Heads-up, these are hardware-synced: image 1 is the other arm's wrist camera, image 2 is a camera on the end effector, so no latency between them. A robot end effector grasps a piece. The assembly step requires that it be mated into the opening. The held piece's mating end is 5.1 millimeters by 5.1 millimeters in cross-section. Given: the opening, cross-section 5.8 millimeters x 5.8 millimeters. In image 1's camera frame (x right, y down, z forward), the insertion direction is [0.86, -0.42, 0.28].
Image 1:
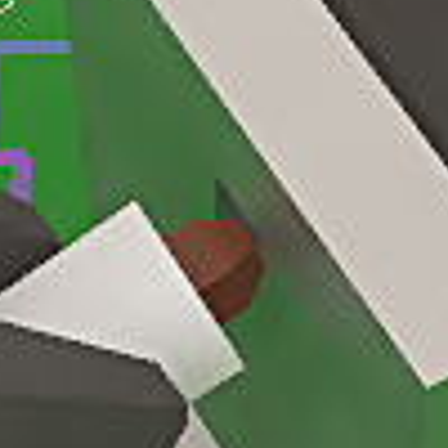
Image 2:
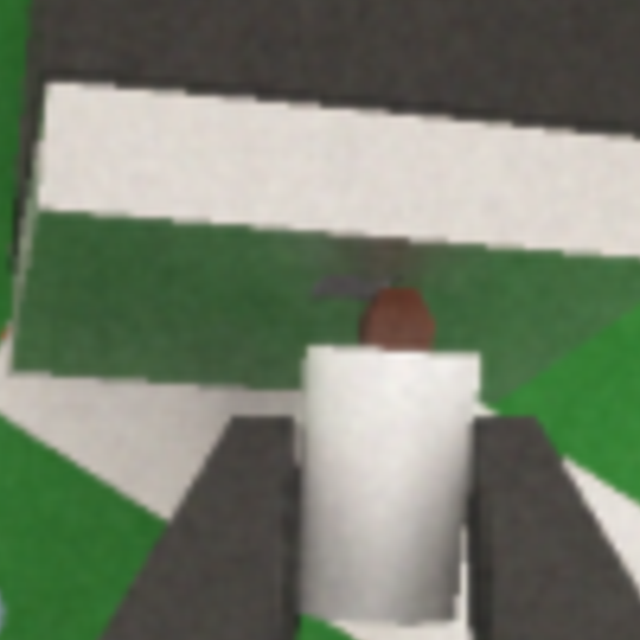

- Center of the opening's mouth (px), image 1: (236, 228)
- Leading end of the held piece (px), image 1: (251, 243)
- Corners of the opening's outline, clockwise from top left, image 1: (214, 173), (256, 234), (258, 282), (217, 221)
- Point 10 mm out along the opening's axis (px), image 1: (107, 290)
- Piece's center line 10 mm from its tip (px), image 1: (126, 325)
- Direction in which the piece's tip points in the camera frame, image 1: [0.83, -0.55, 0.05]
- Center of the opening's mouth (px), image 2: (353, 288)
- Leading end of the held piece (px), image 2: (398, 288)
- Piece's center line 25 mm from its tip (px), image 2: (376, 601)
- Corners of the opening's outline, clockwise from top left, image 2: (325, 275), (397, 280), (379, 300), (310, 295)
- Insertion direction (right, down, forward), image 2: [0.00, -0.95, 0.30]
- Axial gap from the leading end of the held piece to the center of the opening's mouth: 1 mm
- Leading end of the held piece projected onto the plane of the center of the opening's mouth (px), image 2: (398, 282)
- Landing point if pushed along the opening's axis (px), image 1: (257, 239)
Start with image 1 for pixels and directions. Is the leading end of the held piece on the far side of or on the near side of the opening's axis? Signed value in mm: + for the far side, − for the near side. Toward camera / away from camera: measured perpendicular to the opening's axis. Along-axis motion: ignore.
-4
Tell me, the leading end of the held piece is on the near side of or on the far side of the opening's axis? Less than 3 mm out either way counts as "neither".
Near side
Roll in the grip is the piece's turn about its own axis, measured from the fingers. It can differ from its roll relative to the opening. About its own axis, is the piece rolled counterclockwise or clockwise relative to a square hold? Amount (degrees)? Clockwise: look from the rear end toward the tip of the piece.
Hard to tell from this view: probably between 20 degrees clockwise and 8 degrees counterclockwise. I'd look again from closer, or from another side.
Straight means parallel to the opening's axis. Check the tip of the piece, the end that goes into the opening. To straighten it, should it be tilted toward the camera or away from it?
Away from it
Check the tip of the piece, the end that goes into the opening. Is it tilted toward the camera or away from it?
Toward the camera
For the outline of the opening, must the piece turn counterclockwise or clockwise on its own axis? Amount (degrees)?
Can't tell exactly from this view: probably between 14 degrees clockwise and 14 degrees counterclockwise. I'd look again from closer, or from another side.
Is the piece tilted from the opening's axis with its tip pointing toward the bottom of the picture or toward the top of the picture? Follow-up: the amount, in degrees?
Up, 8 degrees
